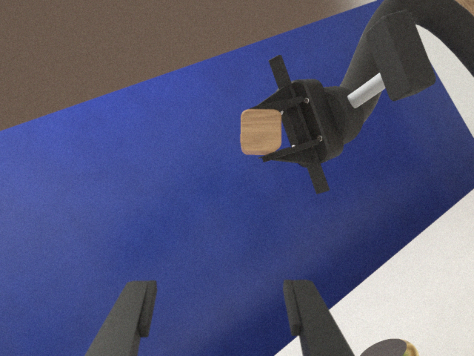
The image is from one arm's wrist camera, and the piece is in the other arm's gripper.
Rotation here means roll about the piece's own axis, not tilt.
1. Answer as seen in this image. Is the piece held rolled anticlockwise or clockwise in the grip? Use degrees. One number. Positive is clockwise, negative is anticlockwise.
20
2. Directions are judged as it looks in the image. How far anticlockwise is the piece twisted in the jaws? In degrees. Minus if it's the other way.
-20
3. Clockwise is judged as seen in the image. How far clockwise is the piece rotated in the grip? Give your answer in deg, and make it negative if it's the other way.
20
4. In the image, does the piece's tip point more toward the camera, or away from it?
toward
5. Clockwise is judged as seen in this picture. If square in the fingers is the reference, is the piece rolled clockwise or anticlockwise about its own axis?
clockwise
